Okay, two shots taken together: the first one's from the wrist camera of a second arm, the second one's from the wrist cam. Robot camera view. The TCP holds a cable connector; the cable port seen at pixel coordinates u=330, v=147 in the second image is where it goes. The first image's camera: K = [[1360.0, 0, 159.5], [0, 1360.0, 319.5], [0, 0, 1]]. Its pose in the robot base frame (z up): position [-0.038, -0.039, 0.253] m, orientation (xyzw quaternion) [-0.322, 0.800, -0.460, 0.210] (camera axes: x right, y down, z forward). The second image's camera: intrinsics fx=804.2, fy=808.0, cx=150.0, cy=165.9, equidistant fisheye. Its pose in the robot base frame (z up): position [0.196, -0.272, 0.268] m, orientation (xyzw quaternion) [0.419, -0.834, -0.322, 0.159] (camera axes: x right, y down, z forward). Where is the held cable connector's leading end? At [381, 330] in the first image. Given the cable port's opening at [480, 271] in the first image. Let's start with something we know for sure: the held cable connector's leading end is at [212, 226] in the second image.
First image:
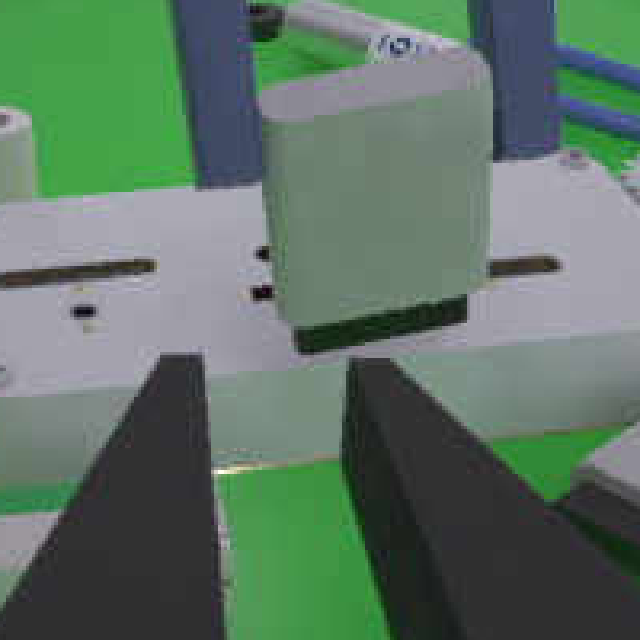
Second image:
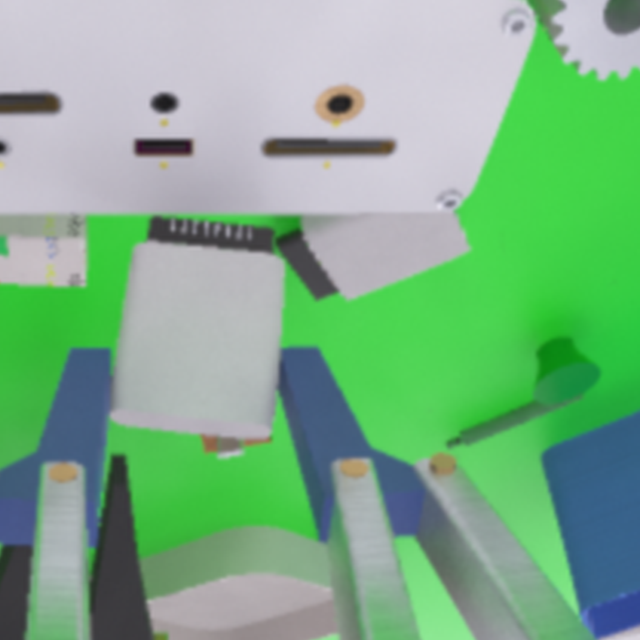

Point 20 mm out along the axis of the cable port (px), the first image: [492, 175]

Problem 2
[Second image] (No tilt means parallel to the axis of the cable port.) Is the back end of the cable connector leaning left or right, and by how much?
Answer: Left, 8°

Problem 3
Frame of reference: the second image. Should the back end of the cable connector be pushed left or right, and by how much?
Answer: Right, 8°
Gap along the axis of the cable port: 5 mm
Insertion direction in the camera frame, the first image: [0.03, 0.82, 0.57]

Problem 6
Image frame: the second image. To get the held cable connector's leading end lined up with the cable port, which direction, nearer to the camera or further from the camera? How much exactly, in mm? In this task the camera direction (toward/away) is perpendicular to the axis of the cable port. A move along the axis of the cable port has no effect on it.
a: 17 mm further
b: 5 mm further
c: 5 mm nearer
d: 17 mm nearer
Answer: d

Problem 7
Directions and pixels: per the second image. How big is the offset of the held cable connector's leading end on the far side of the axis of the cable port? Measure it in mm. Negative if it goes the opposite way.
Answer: 17
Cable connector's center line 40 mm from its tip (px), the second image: [194, 387]
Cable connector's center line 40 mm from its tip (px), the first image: [374, 132]
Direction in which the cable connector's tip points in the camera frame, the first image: [0.13, 0.74, 0.66]
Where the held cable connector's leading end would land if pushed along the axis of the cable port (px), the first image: [379, 353]

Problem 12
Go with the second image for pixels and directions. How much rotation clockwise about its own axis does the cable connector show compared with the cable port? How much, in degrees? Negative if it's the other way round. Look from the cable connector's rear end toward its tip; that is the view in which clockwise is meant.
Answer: 0

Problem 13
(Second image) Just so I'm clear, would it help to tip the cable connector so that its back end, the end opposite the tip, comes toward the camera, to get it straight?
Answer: Yes
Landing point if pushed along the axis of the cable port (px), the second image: [211, 210]
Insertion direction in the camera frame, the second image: [0.00, -0.74, 0.68]

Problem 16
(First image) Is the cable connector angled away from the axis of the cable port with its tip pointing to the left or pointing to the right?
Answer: Right

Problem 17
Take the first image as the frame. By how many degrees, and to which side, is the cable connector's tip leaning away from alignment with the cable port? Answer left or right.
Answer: 4 degrees, right
